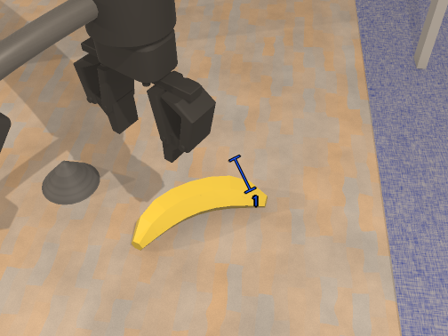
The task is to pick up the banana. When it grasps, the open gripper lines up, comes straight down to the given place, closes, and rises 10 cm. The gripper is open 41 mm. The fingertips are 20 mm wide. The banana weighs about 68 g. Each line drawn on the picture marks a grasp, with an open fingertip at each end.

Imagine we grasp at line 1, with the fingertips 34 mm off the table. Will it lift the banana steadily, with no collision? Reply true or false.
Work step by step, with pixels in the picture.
Open fingertips: (234, 158) and (250, 190)
Way in: clear.
Between the pads: nothing. They close 7 mm short of it.
Answer: false
